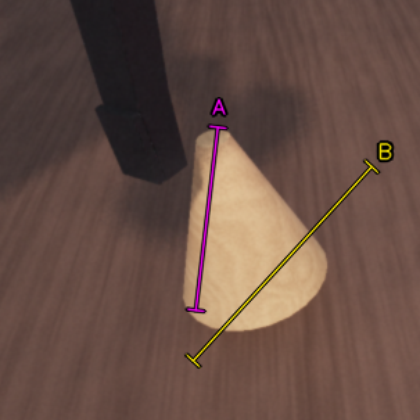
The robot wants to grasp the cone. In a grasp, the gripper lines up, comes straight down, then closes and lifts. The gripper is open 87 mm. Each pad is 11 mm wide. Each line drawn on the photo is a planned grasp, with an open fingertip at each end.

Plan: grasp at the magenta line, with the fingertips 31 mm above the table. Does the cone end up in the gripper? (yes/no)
yes
